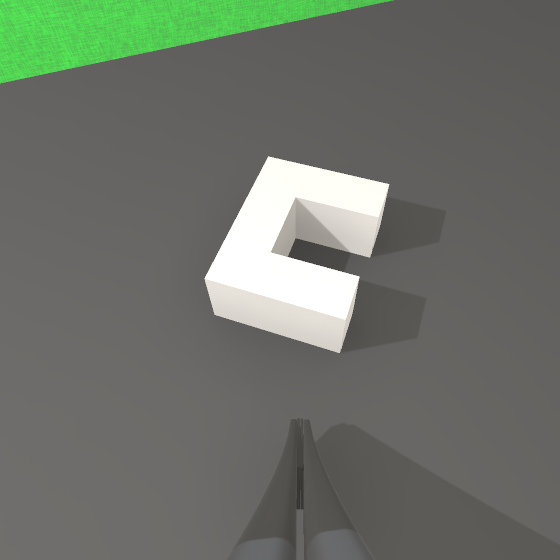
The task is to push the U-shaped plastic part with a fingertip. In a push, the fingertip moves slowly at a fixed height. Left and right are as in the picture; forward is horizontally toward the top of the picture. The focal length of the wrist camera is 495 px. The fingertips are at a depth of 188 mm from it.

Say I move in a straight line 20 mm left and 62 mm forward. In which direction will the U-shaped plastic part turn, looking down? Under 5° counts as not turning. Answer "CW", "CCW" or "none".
CW

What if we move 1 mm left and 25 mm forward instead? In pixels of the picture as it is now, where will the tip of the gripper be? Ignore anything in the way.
(295, 376)

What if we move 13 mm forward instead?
(299, 403)

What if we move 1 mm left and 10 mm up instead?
(296, 429)

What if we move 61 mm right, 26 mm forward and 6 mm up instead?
(451, 365)
